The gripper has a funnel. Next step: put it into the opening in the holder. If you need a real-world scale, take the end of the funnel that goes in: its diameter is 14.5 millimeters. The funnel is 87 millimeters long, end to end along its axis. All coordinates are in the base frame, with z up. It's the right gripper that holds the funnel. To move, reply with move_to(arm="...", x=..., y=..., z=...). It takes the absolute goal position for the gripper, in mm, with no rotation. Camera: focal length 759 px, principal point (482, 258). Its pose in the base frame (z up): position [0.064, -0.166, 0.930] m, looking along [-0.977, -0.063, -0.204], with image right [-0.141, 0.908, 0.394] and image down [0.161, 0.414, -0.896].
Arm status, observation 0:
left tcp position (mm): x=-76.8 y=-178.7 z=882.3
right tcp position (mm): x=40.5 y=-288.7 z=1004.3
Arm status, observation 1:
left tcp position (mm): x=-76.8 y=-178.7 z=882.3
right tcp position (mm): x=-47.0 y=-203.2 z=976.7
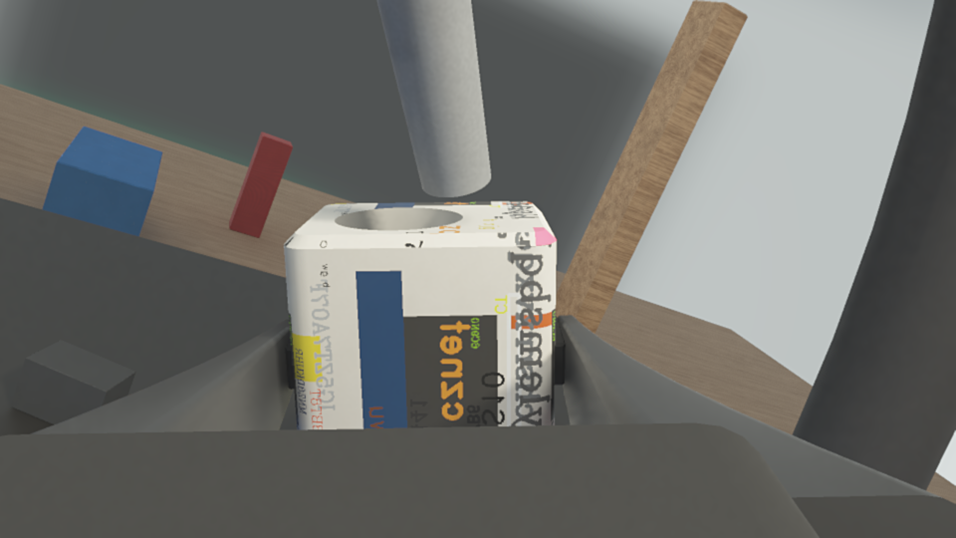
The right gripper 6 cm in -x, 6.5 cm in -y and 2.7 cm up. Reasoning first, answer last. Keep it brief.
Now at x=-47.0 y=-203.2 z=976.7
Move by x=-60.0 y=-65.0 z=27.0
x: -47.0 - 60.0 = -107.0
y: -203.2 - 65.0 = -268.2
z: 976.7 + 27.0 = 1003.7
Answer: move_to(arm="right", x=-107.0, y=-268.2, z=1003.7)

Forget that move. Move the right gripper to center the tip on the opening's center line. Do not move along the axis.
move_to(arm="right", x=-53.2, y=-214.0, z=972.5)
